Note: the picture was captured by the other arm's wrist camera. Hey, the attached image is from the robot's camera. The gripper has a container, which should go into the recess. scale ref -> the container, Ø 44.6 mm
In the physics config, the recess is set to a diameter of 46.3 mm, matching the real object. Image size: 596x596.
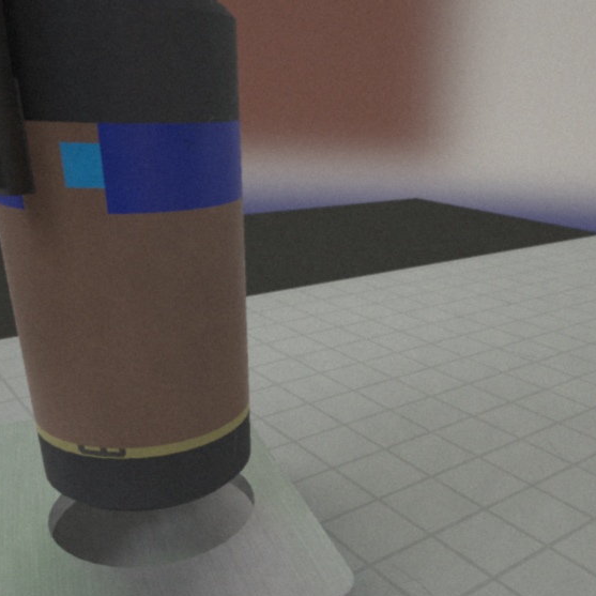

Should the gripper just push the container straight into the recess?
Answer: Yes. It's lined up and straight, so slide it straight in.
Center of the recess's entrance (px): [154, 503]
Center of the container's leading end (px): [152, 460]
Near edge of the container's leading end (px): [157, 509]
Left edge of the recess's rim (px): [48, 518]
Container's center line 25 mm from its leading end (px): [140, 357]
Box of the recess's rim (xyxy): [48, 455, 253, 567]
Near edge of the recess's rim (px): [161, 565]
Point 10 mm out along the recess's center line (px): [150, 466]
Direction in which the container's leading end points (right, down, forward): [-0.03, 0.90, 0.44]
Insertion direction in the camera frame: [-0.03, 0.90, 0.44]
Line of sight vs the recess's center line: 57.3°
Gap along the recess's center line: 11.3 mm
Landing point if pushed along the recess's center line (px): [156, 502]
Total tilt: 0.1°
